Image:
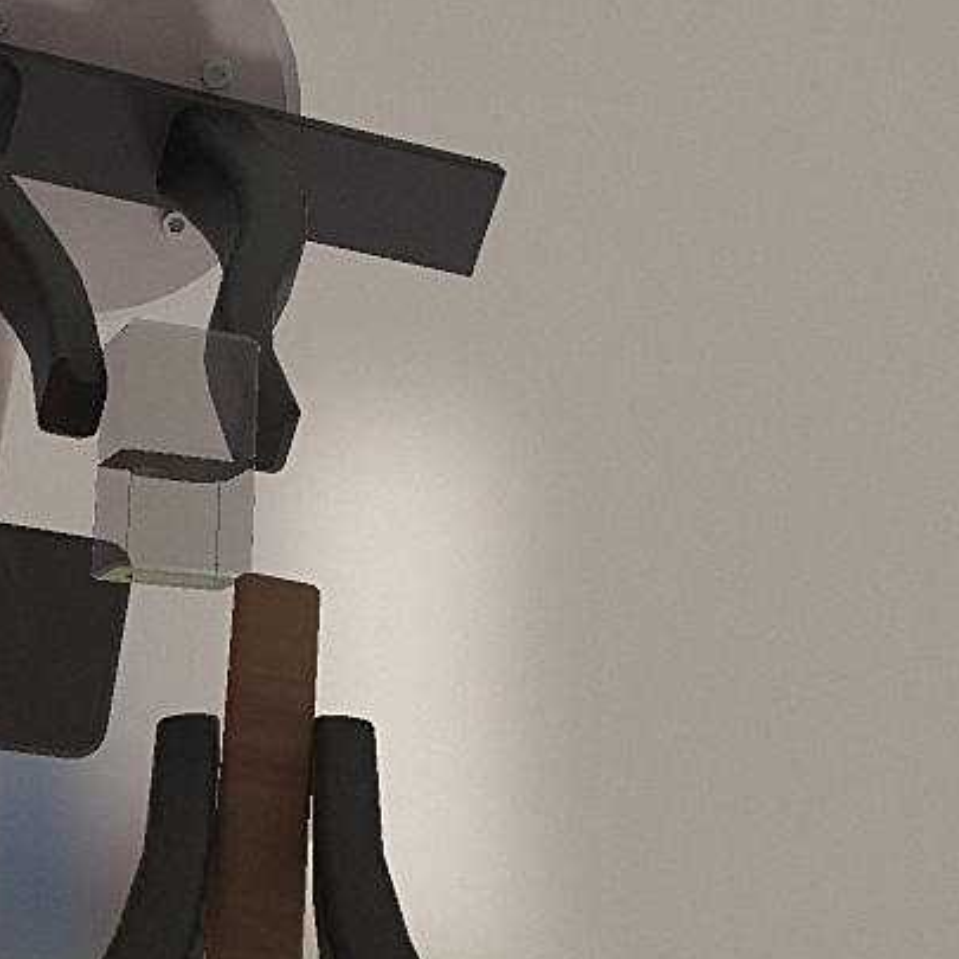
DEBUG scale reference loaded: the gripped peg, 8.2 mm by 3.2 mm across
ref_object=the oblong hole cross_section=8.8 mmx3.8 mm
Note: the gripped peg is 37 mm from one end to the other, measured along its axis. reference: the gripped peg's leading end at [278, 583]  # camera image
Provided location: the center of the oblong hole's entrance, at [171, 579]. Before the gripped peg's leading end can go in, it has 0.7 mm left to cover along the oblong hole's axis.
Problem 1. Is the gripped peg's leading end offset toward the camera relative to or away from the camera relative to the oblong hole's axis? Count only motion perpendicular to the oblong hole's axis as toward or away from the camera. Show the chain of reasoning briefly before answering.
Tip at [278, 583], oblong hole at [171, 579]
Gap along the axis ≈ 0.7 mm
Pushed straight in, it lands at [278, 576]
Its miss has a component of 6.4 px toward the camera
Scale that way ≈ 1.93 px/mm
Offset = 6.4 / 1.93 = 3.3 mm
Final answer: toward

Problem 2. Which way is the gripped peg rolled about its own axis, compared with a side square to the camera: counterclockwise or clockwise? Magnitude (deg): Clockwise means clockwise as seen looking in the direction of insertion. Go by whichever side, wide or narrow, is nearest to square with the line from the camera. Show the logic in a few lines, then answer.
Across its tip, its midline runs from [236, 575] to [319, 591]
Square to the camera, that would run from [234, 581] to [322, 586]
So it's rolled about 18° clockwise
Final answer: clockwise, 18 deg

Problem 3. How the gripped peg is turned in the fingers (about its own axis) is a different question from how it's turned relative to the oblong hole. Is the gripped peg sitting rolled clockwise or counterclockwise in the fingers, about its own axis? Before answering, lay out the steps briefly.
Across its tip, its midline runs from [236, 575] to [319, 591]
Square in the fingers, that would run from [234, 581] to [322, 586]
So it's rolled about 18° clockwise
Final answer: clockwise

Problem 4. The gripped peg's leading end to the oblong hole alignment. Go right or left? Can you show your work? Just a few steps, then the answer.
Tip at [278, 583], oblong hole at [171, 579]
Gap along the axis ≈ 0.7 mm
Pushed straight in, it lands at [278, 576]
Its miss has a component of 107.0 px right
Scale that way ≈ 10.74 px/mm
Offset = 107.0 / 10.74 = 10.0 mm
Final answer: left

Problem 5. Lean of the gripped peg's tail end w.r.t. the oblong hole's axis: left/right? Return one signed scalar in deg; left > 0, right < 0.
+2

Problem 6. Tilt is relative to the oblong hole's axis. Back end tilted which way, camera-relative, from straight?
Toward the camera.

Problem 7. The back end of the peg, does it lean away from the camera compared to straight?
No

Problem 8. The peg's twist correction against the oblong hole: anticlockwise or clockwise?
The twist correction is clockwise.
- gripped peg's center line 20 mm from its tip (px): [264, 792]
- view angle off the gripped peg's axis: 65 deg
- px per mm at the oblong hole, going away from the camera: 1.9
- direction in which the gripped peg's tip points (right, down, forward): [0.05, -0.87, 0.49]
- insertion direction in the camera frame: [0.02, -0.97, 0.25]
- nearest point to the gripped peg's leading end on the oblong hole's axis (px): [170, 586]
